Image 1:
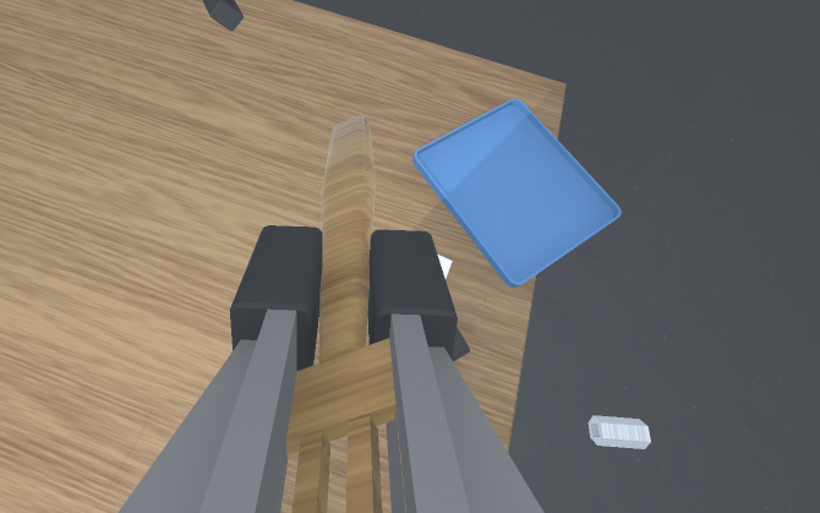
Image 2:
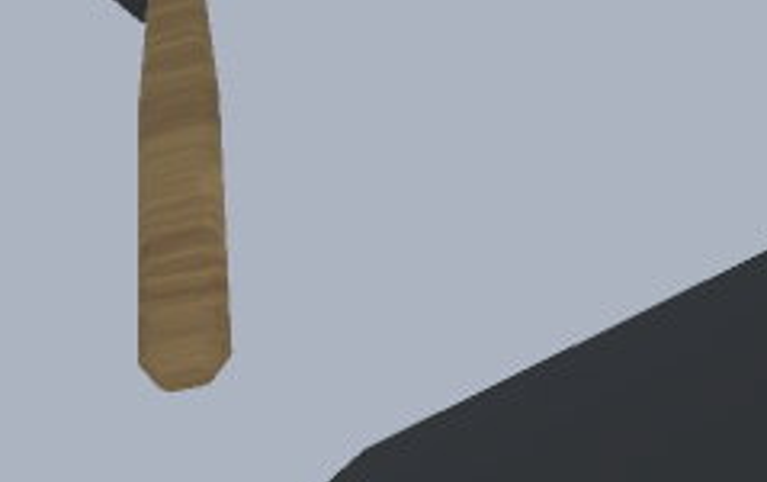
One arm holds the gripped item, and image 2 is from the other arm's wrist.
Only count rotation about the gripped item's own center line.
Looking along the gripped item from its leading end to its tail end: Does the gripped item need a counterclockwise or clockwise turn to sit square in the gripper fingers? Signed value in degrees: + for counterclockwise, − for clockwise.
27

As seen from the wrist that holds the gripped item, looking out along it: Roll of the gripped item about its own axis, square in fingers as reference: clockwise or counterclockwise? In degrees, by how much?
Counterclockwise, 27°
